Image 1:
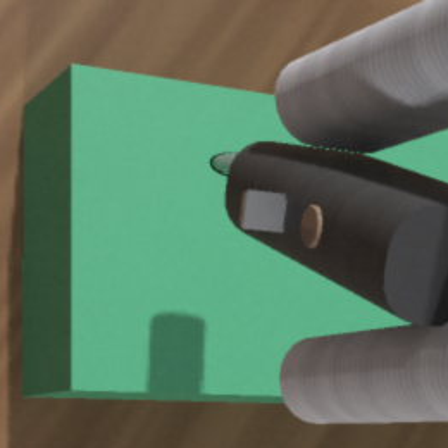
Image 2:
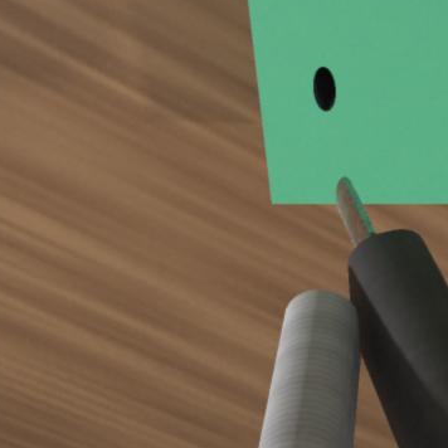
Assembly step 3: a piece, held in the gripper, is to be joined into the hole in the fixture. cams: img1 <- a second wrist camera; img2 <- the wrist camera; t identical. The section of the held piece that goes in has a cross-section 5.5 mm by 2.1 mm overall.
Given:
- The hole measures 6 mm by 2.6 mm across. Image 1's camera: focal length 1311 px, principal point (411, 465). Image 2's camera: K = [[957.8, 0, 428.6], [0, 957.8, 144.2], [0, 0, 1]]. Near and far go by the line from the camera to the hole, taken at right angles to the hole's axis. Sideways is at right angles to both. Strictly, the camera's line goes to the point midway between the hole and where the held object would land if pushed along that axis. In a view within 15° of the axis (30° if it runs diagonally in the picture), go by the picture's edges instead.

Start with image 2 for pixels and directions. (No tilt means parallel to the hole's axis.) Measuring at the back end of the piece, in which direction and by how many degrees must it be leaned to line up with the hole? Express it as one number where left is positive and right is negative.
+19°
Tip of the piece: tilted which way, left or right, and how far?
19° to the left
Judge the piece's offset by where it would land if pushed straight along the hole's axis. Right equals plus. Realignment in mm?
-3.8 mm
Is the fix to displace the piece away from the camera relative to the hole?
No
